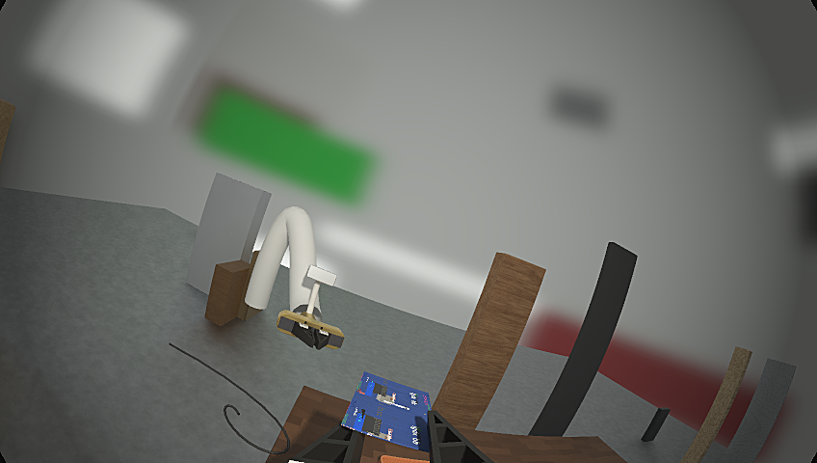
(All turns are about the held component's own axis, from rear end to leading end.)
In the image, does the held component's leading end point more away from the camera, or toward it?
away
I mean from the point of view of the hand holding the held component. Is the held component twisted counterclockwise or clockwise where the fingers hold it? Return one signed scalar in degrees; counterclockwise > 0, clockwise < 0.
-20
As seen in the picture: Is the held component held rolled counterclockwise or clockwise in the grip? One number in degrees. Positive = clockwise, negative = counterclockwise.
20
